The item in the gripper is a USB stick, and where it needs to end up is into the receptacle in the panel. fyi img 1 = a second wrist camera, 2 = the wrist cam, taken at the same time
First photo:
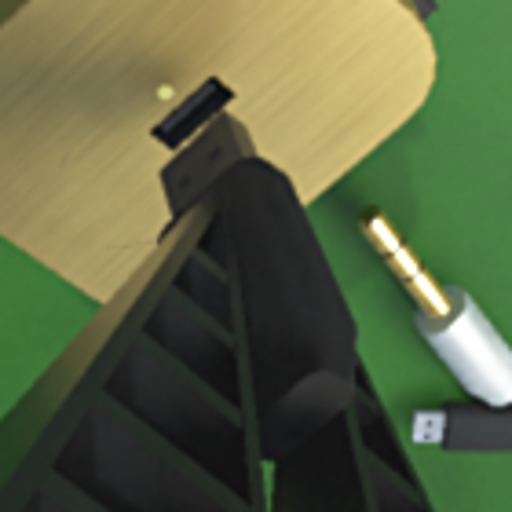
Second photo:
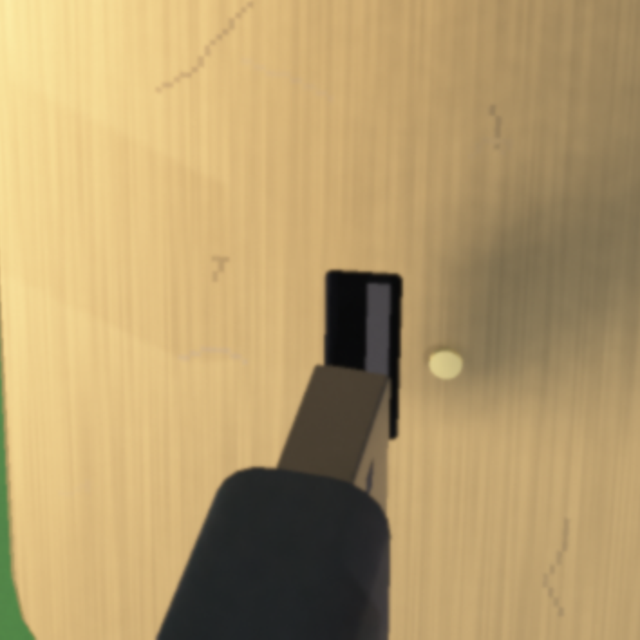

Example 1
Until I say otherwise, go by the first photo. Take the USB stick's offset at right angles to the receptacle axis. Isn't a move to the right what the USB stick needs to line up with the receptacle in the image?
No

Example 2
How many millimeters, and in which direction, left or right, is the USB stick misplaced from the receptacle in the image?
0.6 mm, right

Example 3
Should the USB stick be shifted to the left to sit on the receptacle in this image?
Yes

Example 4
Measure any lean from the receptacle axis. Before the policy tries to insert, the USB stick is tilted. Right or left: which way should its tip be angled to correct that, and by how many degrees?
Right, 8 degrees

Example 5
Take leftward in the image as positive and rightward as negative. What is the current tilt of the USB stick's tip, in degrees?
8°

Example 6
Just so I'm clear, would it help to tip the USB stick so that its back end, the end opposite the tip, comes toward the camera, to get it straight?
Yes

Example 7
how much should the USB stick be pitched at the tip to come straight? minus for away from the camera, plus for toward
-4°

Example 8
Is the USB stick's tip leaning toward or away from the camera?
It's leaning toward the camera.
